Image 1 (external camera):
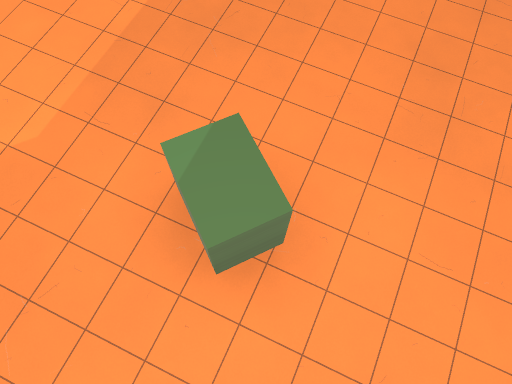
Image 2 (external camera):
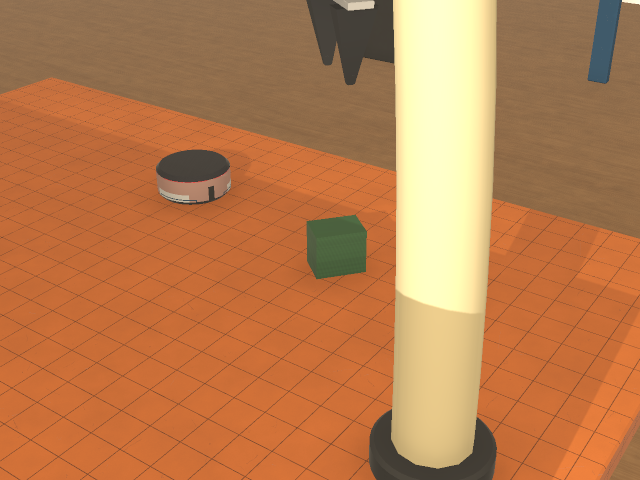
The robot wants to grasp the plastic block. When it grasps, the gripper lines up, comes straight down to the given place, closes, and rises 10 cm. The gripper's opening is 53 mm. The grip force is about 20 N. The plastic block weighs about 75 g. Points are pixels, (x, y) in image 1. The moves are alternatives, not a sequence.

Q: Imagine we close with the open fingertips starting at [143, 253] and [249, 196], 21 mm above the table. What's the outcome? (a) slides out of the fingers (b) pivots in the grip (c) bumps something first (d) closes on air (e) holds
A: c

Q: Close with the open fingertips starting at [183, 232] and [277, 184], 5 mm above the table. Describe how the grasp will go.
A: It's held firmly, and lifts cleanly.

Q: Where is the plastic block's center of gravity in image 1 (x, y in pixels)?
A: [226, 197]

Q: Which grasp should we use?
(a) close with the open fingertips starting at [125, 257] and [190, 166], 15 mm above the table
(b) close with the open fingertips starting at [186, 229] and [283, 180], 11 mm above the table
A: (b)

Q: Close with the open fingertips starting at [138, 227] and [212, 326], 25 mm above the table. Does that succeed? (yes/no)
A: no

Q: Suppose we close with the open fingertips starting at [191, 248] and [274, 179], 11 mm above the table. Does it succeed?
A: Yes

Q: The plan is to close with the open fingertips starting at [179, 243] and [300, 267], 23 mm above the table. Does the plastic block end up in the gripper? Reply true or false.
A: false

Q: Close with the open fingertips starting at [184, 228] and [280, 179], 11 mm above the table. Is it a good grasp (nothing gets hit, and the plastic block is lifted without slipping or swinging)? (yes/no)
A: yes

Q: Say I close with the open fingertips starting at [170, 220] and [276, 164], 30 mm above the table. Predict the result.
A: It's held firmly, and lifts cleanly.

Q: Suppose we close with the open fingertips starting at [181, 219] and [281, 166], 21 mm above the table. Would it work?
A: Yes
